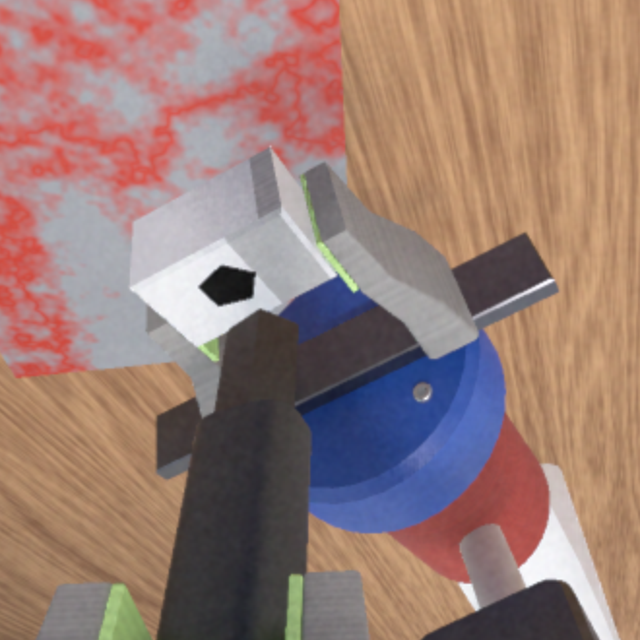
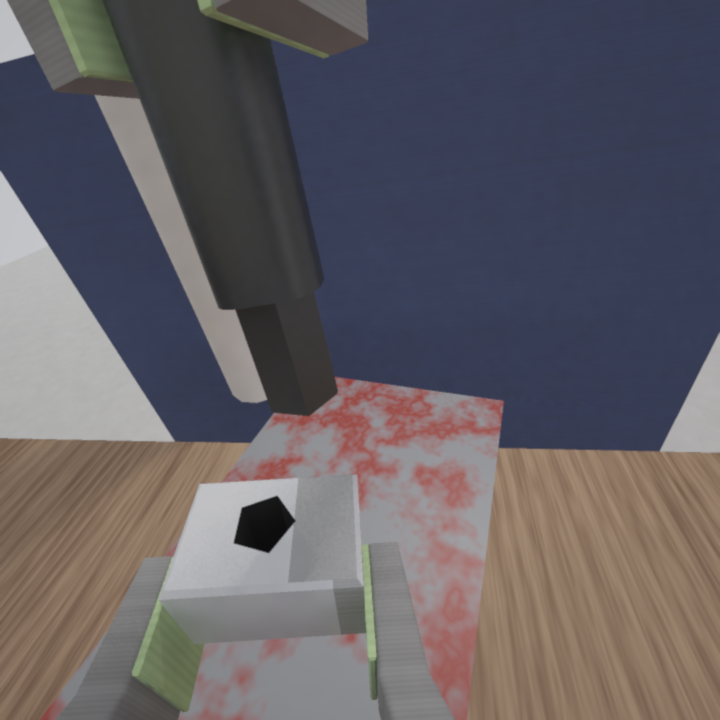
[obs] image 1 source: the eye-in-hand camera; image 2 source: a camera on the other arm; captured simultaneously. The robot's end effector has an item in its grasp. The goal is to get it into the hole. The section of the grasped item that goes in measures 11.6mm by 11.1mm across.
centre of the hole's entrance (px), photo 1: (229, 286)
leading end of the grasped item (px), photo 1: (265, 333)
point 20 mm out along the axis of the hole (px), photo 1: (236, 365)
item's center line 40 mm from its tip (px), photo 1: (237, 580)
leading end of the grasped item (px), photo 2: (304, 398)
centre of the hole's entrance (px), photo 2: (263, 523)
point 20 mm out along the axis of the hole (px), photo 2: (240, 453)
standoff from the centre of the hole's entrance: 2.40 cm
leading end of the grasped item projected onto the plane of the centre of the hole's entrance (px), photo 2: (318, 483)
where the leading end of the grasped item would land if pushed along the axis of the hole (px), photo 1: (252, 238)

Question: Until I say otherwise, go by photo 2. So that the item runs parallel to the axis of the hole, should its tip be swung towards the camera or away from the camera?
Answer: away

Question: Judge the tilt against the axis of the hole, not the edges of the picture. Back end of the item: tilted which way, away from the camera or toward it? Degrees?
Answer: Away from the camera, 10°

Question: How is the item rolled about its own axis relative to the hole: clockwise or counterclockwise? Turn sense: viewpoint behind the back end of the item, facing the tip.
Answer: clockwise

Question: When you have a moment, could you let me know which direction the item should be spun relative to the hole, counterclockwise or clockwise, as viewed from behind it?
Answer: Counterclockwise

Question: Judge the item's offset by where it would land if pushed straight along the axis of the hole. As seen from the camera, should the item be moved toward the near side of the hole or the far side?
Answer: near

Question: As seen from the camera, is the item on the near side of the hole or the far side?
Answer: far

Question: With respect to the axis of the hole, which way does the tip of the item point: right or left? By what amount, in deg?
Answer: right, 5 degrees
